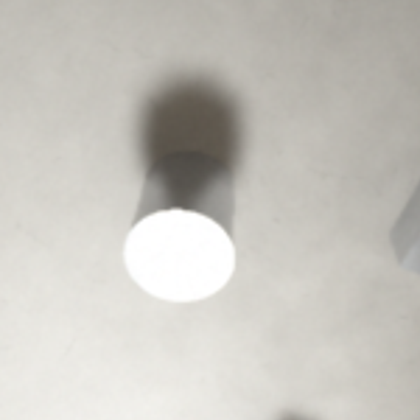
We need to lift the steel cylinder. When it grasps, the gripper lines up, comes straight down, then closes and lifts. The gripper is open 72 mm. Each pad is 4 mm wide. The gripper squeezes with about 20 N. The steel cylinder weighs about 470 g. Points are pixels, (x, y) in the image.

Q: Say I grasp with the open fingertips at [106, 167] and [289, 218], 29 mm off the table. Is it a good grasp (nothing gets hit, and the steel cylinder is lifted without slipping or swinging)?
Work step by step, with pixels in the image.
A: Way in: clear.
The fingers overlap it by 20 mm from their tips.
They meet a corner or a slope.
That's too steep for friction to hold.
Answer: No
